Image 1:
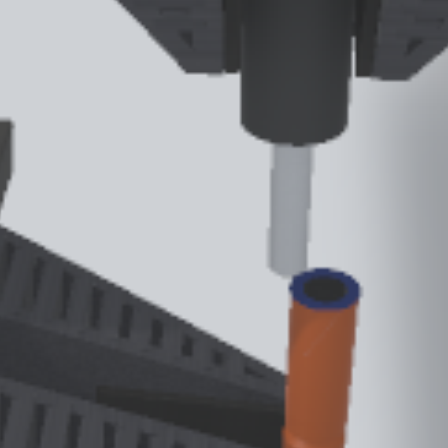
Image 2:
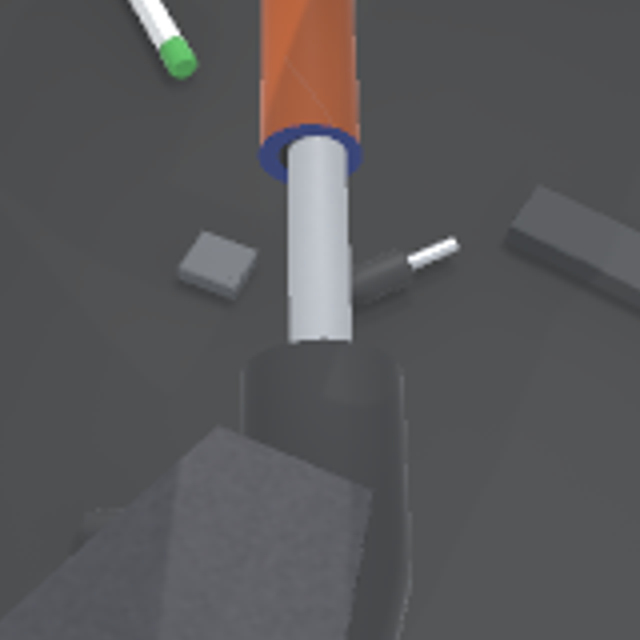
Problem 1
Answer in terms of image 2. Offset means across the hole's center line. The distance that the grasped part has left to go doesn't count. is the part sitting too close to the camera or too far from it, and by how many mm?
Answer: too close to the camera, 4.0 mm

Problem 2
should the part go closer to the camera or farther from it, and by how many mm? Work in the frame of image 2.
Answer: farther from the camera, 4.0 mm

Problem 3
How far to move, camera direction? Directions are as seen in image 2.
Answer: 4.0 mm away from the camera.
